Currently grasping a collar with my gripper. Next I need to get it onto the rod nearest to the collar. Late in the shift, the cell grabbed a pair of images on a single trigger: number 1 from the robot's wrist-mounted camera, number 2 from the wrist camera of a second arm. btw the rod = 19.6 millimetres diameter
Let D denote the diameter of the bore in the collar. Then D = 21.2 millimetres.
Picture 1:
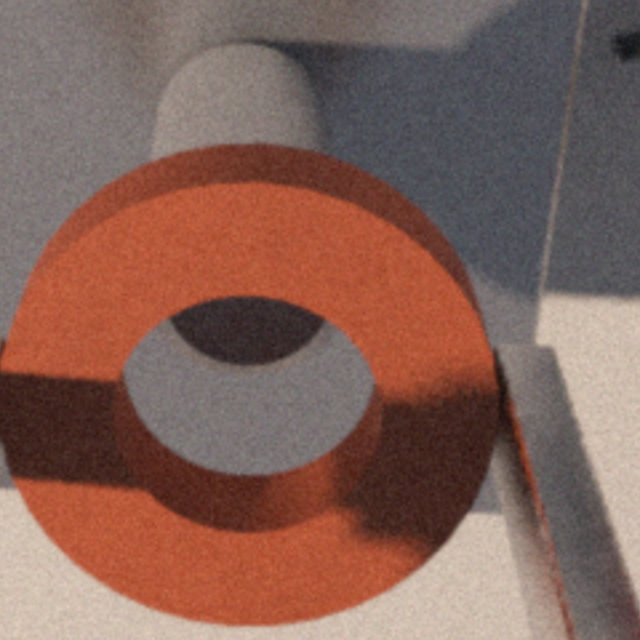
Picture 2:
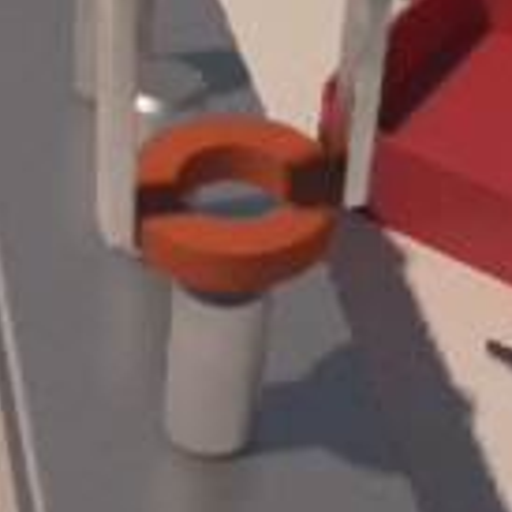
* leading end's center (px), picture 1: (249, 365)

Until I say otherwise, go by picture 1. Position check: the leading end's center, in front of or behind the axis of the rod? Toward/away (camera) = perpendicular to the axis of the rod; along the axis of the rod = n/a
behind
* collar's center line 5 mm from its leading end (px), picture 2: (232, 198)
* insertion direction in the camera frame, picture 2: [0.00, 0.83, 0.55]

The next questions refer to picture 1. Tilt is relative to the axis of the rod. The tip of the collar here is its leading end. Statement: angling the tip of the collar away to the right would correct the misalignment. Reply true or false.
false

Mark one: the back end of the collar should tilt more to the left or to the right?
right
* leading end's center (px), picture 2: (231, 218)
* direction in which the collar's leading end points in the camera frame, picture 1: [0.02, -0.40, 0.92]
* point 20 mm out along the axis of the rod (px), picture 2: (232, 186)
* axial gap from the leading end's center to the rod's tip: 13.1 mm
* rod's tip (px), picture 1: (248, 289)
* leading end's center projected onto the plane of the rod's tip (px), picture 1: (247, 299)
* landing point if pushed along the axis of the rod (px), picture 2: (226, 268)
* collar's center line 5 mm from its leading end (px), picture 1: (248, 392)
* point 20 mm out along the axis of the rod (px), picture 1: (252, 392)
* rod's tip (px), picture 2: (225, 265)

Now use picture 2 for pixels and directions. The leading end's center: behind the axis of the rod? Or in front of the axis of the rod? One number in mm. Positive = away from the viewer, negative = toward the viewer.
-1.0

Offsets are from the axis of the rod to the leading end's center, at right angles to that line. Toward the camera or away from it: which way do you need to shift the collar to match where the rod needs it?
Away
